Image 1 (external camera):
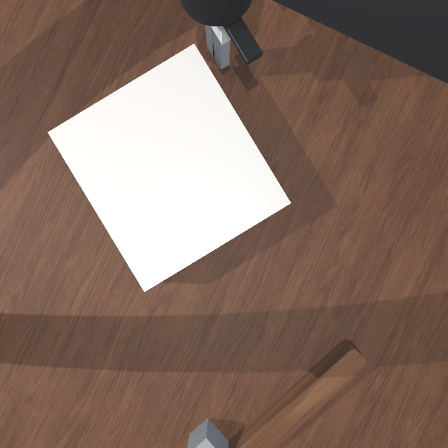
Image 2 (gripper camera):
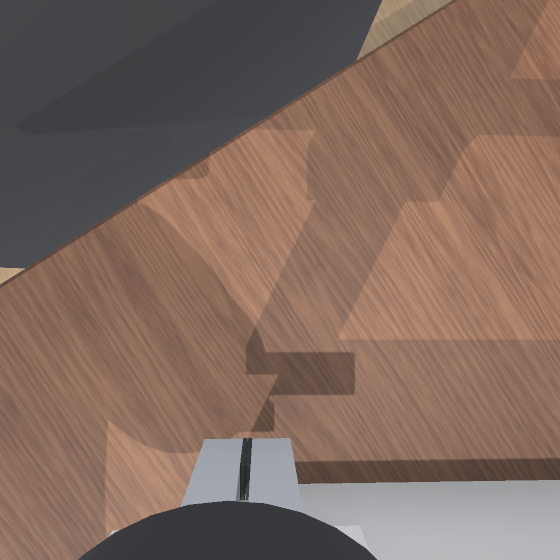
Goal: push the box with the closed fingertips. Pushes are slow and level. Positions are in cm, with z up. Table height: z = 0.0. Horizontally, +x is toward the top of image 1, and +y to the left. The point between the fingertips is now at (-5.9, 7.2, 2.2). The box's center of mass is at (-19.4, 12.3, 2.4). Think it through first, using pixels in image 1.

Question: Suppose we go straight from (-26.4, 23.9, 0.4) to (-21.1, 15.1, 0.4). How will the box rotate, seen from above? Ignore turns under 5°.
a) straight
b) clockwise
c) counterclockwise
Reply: Center of mass: (173, 172)
Path: (82, 232) to (154, 188)
The line of the push goes through the center of mass.
That leaves almost no lever to turn it.
Answer: a
